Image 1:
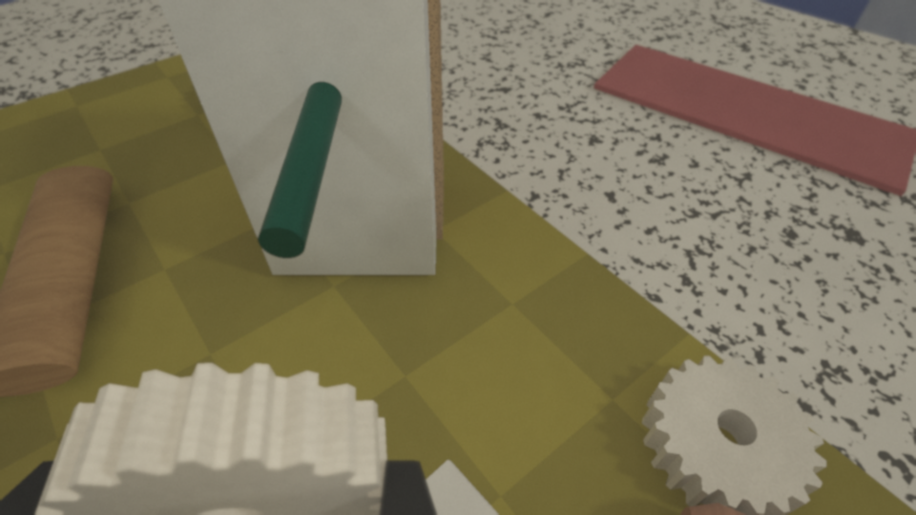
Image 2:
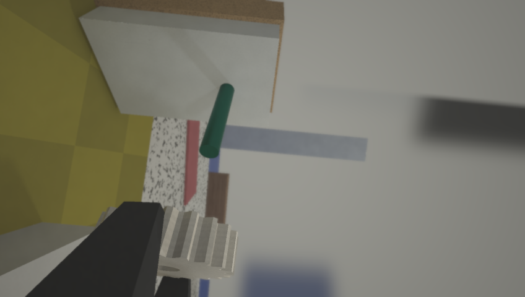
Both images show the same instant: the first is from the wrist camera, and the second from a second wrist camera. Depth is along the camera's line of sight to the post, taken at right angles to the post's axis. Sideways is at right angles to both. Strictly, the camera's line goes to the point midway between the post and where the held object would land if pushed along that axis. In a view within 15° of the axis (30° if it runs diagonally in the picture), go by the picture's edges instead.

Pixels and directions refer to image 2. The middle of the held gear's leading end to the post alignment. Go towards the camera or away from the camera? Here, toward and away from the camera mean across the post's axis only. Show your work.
Image 2: leading end at [174, 229], post at [208, 151]
Image 1: leading end at [240, 437], post at [281, 243]
Let g be the gap along the axis, d the offset away from image 2's camera, and s the offset to the right in image 2
s ≈ -4.3 mm
In image 2 it looks 32.1 mm out along the axis: 0.75 g + 0.66 d + 0.02 s = 32.1
In image 1 it looks 2.4 mm across the axis (right is positive): 0.99 d - 0.13 s = 2.4
Solving: g = 41.3 mm, d = 1.9 mm
Answer: Towards

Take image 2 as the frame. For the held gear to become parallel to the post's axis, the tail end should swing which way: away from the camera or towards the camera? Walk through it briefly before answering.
If it were straight, the held gear would be seen about 68° from end-on
It's seen about 75° from end-on
Its tail end leans 75 - 68 = 7° away from the camera, so its leading end points towards the camera
Answer: Towards

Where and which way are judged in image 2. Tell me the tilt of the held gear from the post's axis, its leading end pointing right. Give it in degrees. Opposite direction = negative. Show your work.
Leading end at [174, 229]
10 mm back along its center line: [165, 258]
If it were straight, that would be at [165, 256]
The difference has a component of 1.1 px right
At about 2.94 px/mm, that's 1.1 / 2.94 = 0.4 mm
Its tail end leans asin(0.4 / 10) = 2° that way, so its leading end points left
Answer: -2
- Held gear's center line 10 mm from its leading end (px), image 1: [232, 498]
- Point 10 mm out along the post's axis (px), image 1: [271, 279]
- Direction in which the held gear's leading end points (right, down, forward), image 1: [-0.14, -0.75, 0.65]
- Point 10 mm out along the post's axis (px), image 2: [204, 167]
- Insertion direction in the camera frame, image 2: [0.05, -0.72, 0.70]
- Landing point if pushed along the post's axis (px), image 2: [199, 151]
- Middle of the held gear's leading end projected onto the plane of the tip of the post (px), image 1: [289, 257]
